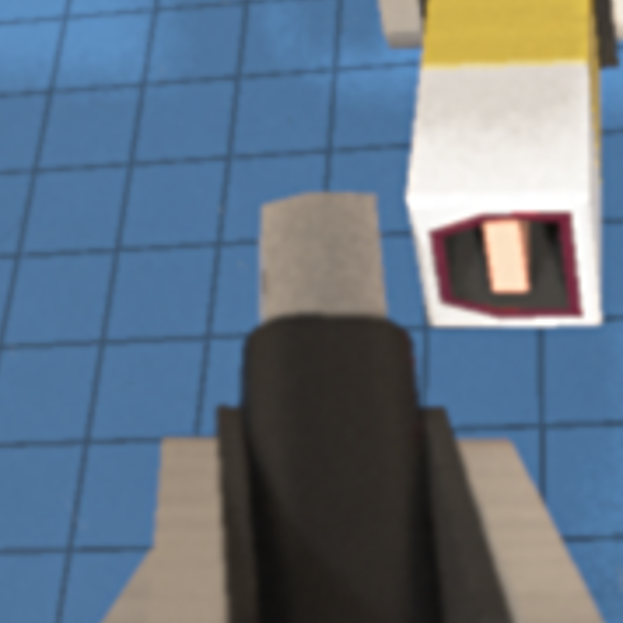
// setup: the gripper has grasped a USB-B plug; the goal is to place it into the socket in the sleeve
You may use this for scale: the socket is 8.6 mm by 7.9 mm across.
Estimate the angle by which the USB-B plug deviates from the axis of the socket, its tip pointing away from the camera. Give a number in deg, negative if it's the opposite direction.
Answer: 0
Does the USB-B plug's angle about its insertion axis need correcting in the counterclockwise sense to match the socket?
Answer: Yes.
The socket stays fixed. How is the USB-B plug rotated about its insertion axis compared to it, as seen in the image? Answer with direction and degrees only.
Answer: clockwise 12 degrees
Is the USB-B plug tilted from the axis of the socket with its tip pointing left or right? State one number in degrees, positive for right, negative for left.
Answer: -9
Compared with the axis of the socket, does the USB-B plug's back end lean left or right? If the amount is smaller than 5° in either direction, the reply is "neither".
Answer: Right
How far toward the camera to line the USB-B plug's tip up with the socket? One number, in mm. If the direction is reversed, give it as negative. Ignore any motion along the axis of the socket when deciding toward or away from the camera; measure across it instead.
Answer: -3
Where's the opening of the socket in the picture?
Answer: [505, 266]
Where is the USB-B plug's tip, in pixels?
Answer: [315, 232]
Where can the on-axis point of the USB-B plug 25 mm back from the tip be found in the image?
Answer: [335, 567]
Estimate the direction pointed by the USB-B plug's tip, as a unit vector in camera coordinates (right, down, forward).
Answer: [-0.02, -0.61, 0.79]
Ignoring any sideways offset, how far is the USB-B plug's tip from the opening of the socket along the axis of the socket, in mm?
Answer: 2 mm
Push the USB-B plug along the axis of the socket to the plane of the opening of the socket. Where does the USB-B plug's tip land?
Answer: [318, 211]
